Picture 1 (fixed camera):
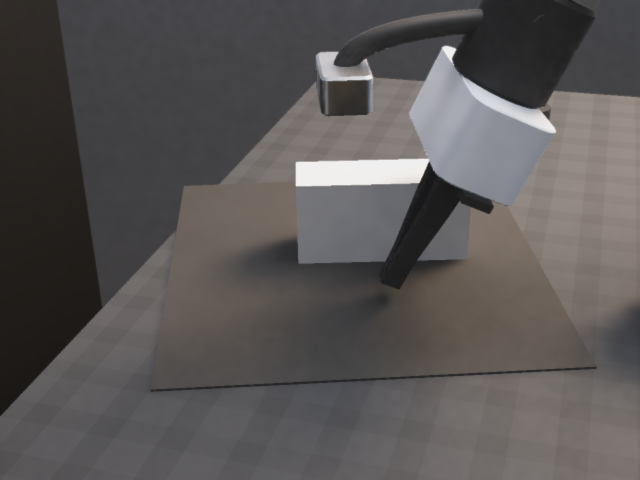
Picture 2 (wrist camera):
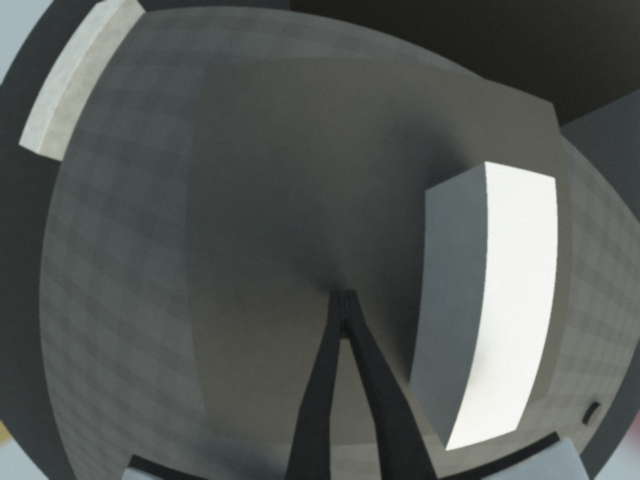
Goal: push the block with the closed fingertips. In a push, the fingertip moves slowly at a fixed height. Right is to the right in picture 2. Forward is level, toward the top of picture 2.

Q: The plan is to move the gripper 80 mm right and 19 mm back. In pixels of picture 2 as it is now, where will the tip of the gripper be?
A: (472, 324)

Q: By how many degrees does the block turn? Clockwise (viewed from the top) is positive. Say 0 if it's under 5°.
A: -39
